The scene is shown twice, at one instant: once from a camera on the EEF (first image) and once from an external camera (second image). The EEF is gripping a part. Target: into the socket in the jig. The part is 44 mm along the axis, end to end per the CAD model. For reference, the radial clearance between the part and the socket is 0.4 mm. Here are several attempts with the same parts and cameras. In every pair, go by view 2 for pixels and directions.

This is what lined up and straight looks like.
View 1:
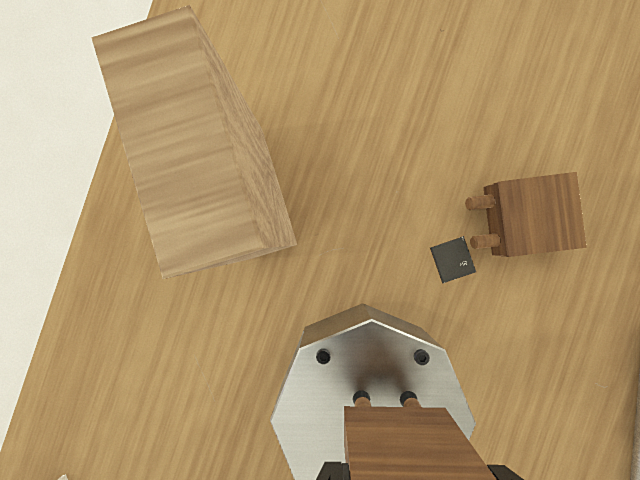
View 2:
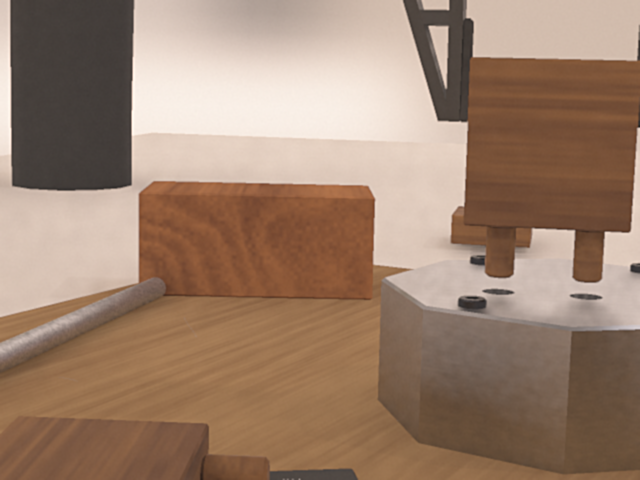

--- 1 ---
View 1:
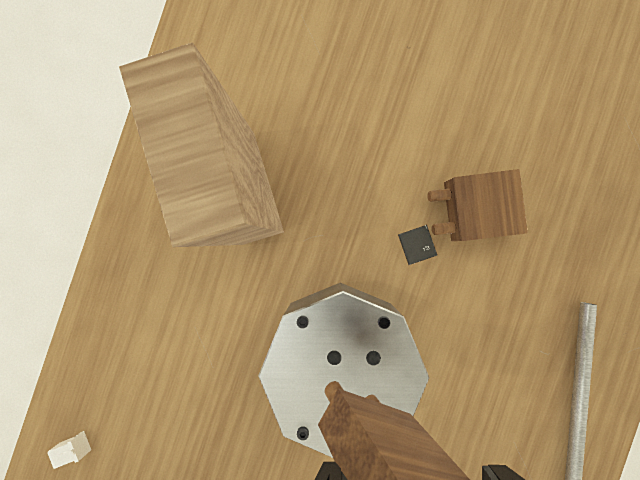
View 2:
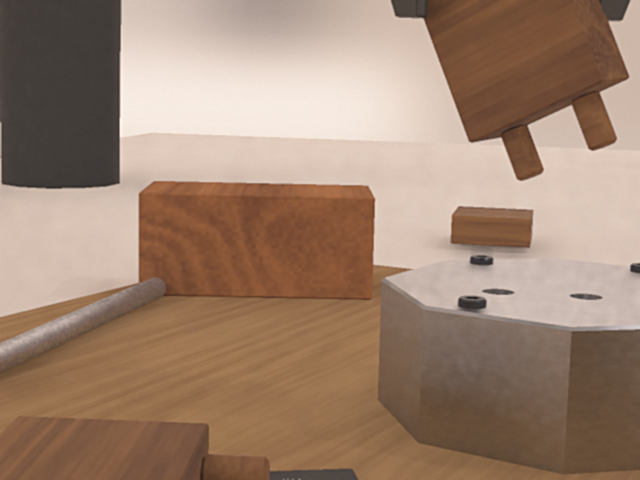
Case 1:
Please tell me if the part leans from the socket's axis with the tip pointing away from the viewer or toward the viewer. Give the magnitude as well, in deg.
toward, 9 deg

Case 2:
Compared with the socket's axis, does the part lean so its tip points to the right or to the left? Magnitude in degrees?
right, 23 deg

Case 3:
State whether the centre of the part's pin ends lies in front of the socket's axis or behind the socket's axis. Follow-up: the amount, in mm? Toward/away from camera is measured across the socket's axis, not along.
behind, 1.8 mm

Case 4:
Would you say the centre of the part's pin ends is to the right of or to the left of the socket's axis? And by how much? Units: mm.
right, 3.5 mm

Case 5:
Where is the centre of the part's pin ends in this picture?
(566, 162)

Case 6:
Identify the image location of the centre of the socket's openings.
(542, 294)

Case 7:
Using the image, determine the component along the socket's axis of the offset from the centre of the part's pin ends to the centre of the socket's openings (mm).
26.5 mm

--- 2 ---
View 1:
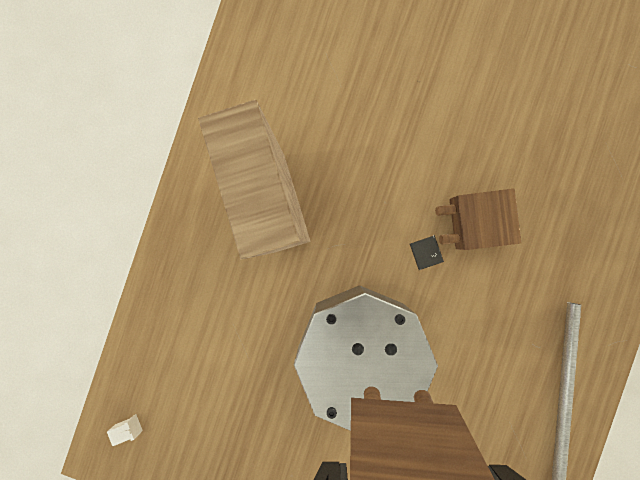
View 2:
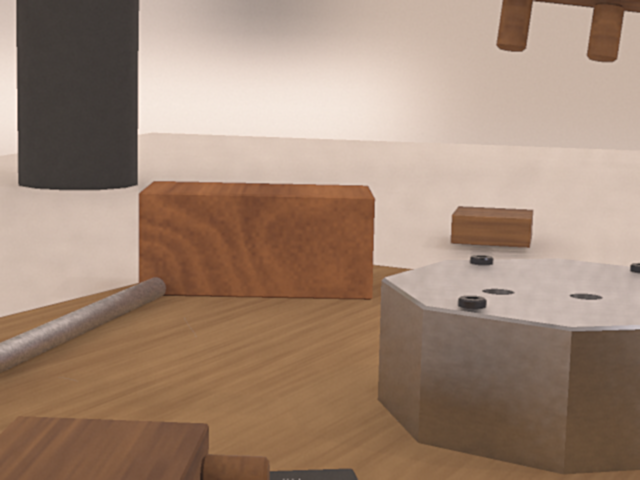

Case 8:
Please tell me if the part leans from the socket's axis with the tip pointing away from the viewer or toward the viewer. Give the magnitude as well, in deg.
toward, 7 deg

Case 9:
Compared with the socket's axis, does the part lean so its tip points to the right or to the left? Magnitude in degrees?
left, 5 deg

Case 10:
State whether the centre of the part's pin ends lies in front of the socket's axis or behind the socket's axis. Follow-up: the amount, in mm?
in front, 2.4 mm

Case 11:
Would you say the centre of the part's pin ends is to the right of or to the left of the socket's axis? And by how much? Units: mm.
right, 0.2 mm

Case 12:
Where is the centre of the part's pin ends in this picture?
(555, 55)

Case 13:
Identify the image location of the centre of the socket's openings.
(542, 294)

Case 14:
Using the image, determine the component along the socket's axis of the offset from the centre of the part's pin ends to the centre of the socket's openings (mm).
47.4 mm

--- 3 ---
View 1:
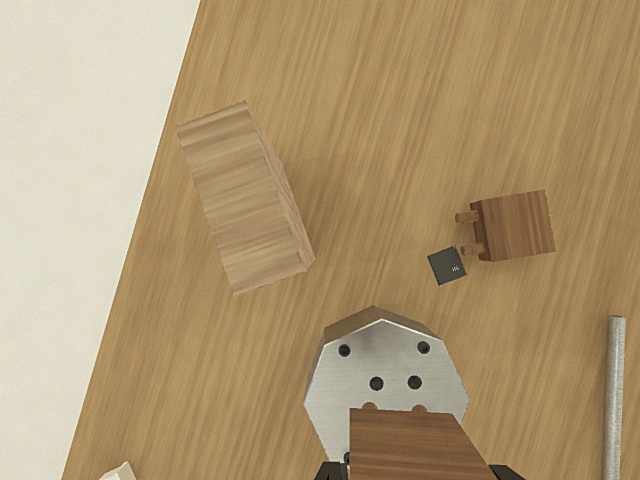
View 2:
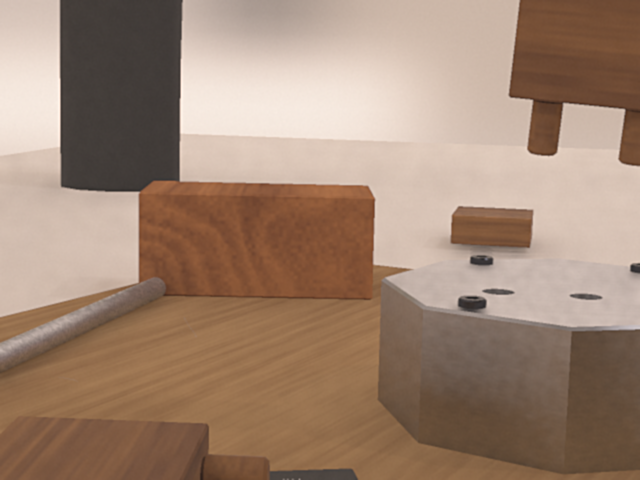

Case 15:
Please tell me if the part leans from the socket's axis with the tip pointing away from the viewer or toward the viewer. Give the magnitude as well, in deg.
away, 4 deg

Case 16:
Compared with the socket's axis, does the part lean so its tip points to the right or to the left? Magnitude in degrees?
left, 4 deg

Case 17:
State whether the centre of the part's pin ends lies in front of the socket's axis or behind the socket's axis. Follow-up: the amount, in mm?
in front, 4.3 mm

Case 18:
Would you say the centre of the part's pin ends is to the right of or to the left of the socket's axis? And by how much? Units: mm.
right, 7.2 mm

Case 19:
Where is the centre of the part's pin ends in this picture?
(587, 159)

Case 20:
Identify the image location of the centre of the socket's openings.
(542, 294)

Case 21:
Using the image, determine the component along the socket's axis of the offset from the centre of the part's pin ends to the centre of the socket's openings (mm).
27.8 mm

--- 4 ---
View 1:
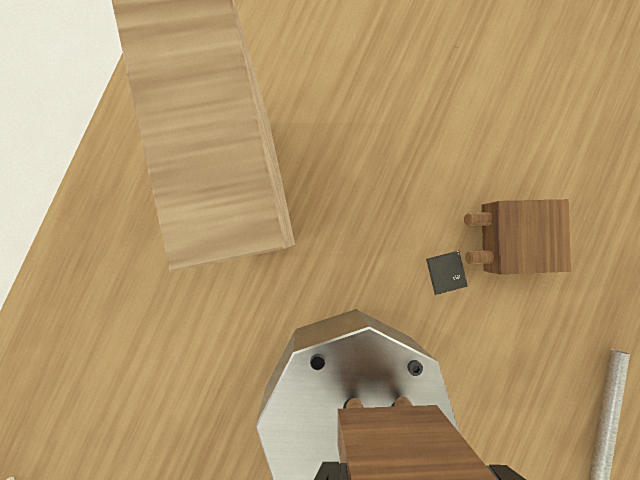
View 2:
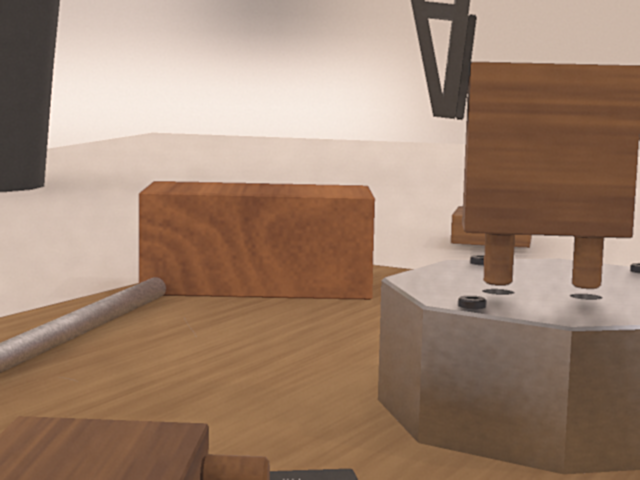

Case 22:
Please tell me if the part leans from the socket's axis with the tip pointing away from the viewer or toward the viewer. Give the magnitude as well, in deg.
0 deg

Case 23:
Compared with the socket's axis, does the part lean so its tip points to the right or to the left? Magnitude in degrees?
0 deg

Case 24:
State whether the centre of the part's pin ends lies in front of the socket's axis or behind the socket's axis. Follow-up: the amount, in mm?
in front, 2.9 mm

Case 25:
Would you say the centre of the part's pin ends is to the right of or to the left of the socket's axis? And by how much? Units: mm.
left, 0.1 mm

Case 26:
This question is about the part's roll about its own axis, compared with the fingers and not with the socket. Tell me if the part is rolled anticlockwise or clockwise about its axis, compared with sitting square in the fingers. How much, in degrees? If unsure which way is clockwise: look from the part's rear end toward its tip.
0 deg

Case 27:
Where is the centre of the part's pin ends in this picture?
(541, 285)

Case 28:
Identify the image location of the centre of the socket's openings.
(542, 294)

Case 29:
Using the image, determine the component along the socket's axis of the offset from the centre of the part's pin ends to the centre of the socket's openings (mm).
2.3 mm

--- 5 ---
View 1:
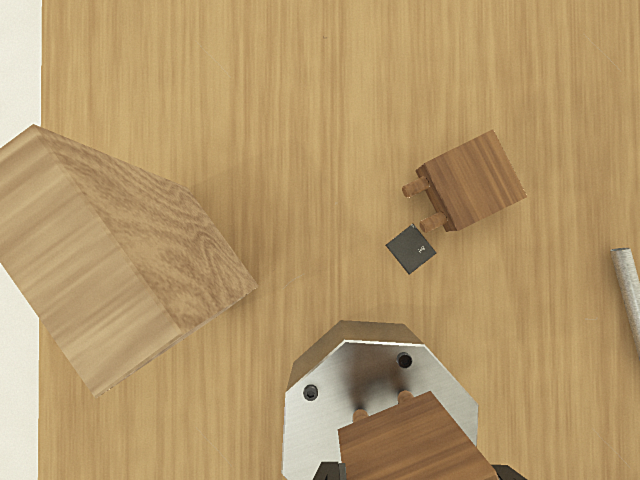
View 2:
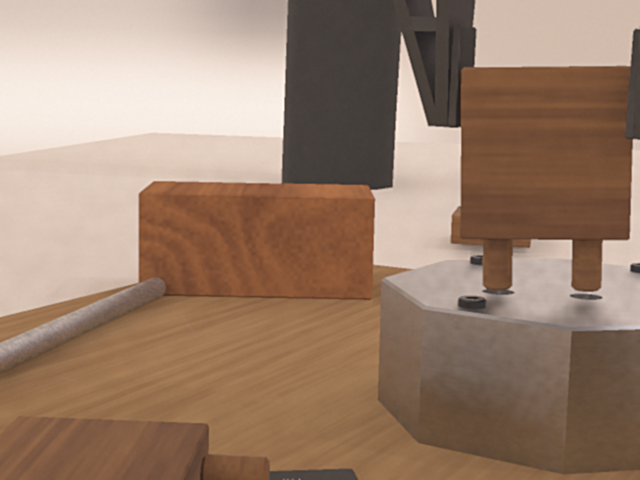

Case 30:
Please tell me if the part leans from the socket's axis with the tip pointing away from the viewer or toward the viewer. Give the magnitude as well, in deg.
away, 1 deg

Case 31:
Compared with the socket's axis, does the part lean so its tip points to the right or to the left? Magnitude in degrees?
right, 2 deg

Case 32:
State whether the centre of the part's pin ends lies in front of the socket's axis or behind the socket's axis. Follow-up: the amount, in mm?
in front, 3.2 mm

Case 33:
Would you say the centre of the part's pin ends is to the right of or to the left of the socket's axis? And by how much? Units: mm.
left, 0.1 mm

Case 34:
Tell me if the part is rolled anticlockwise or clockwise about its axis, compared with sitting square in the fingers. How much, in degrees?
anticlockwise, 22 deg

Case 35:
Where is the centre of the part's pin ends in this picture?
(541, 289)

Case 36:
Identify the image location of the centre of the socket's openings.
(542, 294)

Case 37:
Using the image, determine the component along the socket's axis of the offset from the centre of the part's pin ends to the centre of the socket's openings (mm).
1.6 mm
